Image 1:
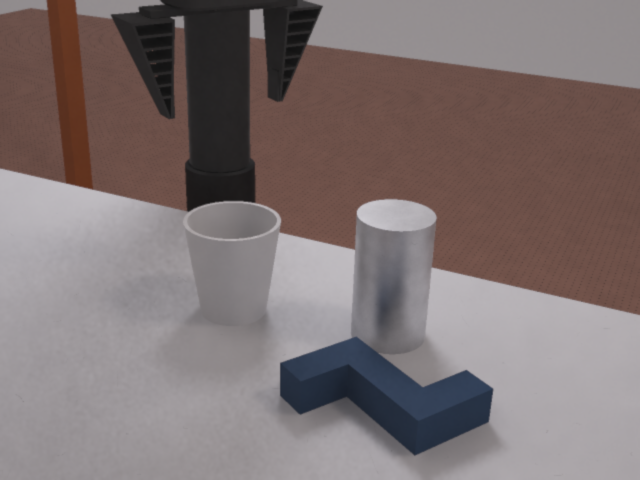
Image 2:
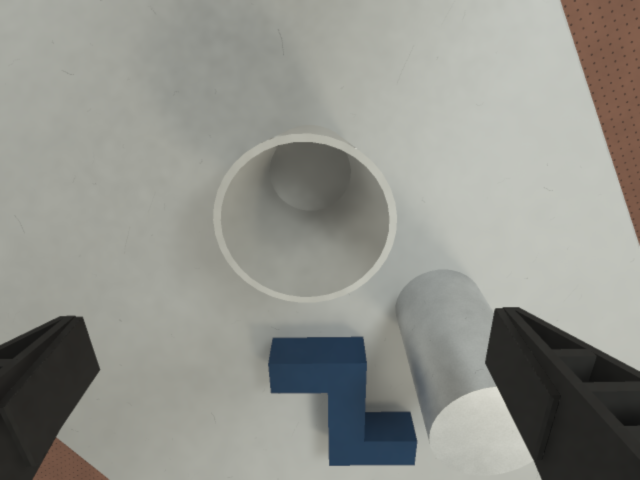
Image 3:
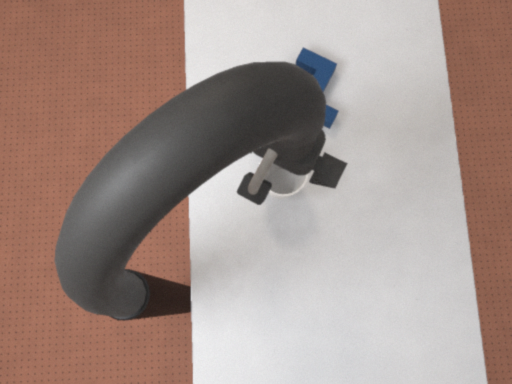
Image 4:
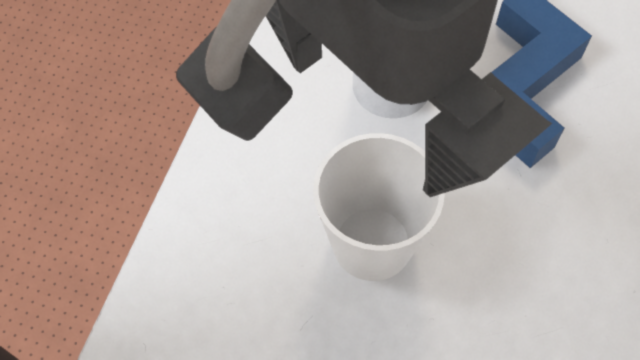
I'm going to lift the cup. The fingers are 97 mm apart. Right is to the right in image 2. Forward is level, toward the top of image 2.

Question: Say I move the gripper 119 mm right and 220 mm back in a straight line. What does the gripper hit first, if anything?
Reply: Nothing
